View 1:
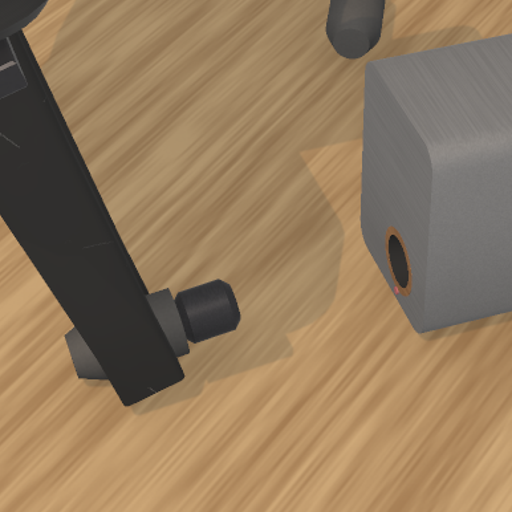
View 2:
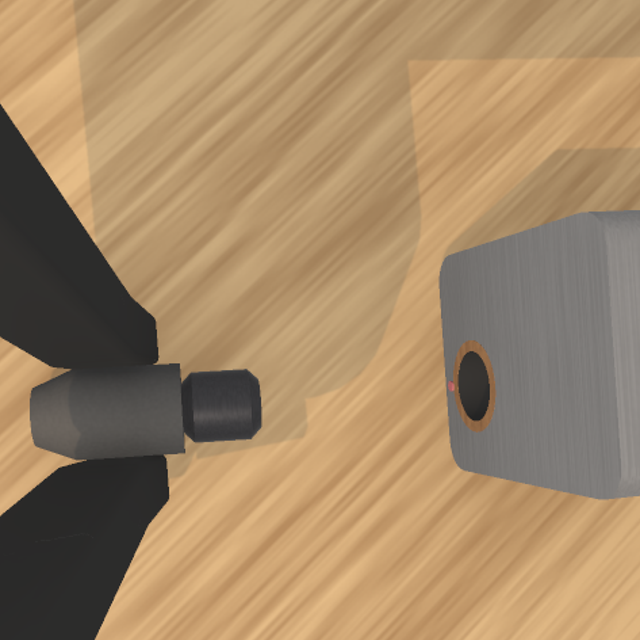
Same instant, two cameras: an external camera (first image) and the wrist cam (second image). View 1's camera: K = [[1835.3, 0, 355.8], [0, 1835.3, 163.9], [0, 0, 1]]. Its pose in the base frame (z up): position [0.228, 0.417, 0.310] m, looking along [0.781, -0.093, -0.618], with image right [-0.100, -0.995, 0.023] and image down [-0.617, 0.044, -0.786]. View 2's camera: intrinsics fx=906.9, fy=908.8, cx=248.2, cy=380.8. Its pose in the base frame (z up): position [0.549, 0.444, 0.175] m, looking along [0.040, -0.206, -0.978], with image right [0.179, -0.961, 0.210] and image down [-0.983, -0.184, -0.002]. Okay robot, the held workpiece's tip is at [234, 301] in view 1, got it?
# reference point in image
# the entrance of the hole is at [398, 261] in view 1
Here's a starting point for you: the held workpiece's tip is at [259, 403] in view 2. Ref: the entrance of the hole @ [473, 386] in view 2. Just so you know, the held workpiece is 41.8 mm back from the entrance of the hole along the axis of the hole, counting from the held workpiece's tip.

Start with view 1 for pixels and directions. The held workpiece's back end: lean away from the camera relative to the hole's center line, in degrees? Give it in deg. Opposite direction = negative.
6.4

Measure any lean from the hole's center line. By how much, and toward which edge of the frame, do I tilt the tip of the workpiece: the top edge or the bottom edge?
5.6° toward the bottom edge

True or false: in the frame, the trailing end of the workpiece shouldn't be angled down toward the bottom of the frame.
True

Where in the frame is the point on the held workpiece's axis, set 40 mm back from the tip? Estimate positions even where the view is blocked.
[72, 356]

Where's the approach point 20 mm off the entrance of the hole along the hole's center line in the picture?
[321, 279]

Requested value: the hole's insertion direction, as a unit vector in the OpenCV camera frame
[0.94, -0.20, 0.29]

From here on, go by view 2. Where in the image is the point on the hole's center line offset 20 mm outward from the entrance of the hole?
[374, 394]

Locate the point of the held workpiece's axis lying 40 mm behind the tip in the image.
[37, 417]

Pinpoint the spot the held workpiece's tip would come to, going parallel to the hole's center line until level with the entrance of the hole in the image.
[471, 386]

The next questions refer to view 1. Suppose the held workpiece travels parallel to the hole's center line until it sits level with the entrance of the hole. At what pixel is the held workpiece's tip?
[398, 263]

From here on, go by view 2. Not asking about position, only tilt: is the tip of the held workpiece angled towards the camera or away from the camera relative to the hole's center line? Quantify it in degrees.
towards, 8.5°

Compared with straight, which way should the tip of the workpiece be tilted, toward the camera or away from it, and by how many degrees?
Away from the camera, 8.5°

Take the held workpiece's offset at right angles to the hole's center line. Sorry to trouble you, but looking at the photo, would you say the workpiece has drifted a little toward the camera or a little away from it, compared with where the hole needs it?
away

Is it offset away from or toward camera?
Away
